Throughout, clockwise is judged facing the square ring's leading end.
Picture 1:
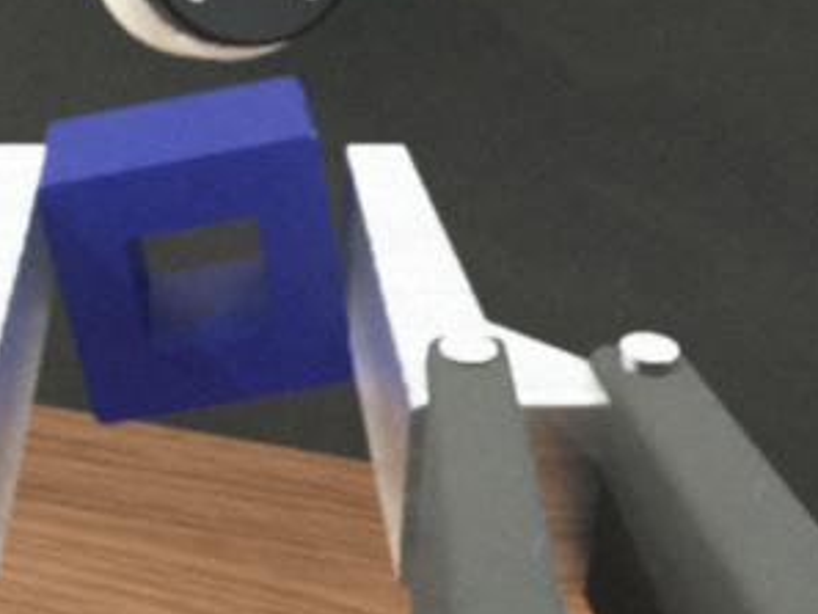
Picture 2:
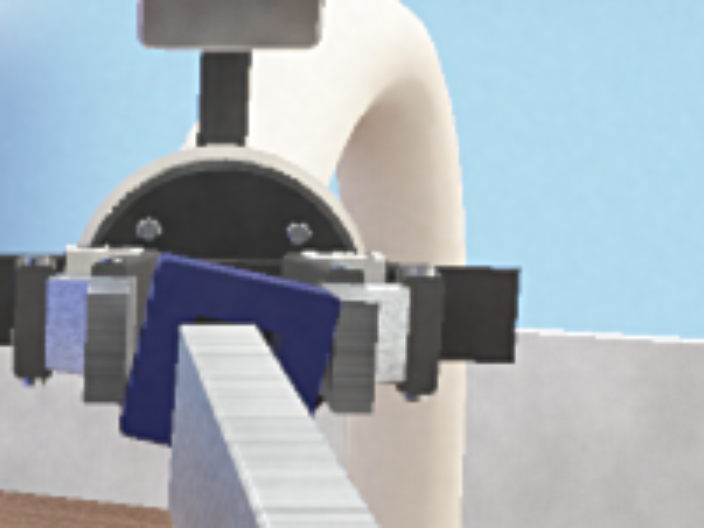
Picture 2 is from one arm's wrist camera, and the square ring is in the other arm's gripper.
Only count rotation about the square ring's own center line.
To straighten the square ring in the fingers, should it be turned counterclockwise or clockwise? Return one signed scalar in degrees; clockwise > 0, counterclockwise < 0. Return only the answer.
-11
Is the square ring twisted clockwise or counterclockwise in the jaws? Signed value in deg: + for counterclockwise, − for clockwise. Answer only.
-11
